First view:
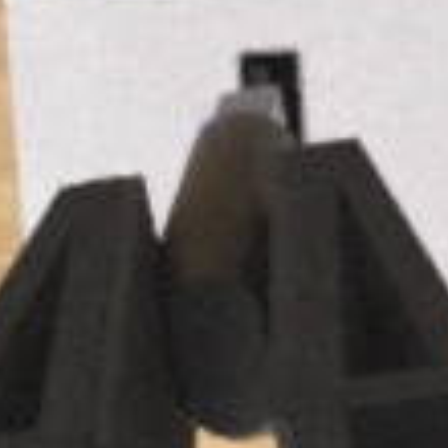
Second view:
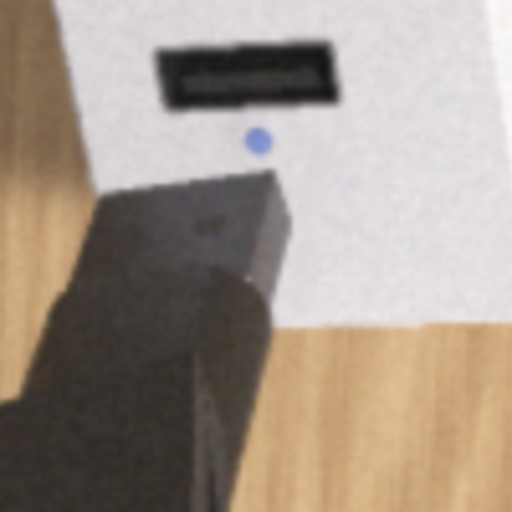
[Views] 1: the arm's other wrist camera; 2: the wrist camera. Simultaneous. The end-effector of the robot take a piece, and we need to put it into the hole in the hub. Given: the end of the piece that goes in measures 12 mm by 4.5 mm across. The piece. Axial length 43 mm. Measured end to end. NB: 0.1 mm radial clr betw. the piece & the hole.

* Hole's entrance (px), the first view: [274, 127]
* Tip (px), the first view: [263, 166]
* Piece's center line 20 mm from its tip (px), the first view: [247, 242]
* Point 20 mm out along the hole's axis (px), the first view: [260, 191]
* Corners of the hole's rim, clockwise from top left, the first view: [239, 54], [297, 50], [308, 199], [250, 202]
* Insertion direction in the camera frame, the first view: [0.08, -0.06, 0.99]
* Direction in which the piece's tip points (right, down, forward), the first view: [0.08, -0.06, 0.99]
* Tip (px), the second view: [196, 208]
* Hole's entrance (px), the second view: [247, 76]
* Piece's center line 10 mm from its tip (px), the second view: [167, 301]
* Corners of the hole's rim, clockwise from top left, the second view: [155, 51], [329, 42], [339, 101], [167, 109]
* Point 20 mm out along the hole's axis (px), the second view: [196, 245]
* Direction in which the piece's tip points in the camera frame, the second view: [0.22, -0.41, 0.89]
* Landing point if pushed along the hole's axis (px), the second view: [236, 76]
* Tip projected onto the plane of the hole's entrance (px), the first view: [273, 117]
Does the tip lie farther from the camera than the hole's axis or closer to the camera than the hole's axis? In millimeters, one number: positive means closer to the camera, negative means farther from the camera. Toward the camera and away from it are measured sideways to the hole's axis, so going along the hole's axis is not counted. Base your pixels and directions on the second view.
0
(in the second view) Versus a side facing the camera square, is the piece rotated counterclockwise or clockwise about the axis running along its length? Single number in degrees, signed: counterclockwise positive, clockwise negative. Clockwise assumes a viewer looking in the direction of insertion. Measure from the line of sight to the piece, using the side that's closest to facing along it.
30
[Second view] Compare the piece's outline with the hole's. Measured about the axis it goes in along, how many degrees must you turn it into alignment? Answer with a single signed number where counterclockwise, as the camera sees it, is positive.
-6 degrees
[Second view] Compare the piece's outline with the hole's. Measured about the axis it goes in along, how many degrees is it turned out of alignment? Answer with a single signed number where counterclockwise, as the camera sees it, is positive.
+6 degrees
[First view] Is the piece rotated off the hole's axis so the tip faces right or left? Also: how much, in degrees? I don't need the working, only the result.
0°
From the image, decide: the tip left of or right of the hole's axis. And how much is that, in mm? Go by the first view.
0 mm
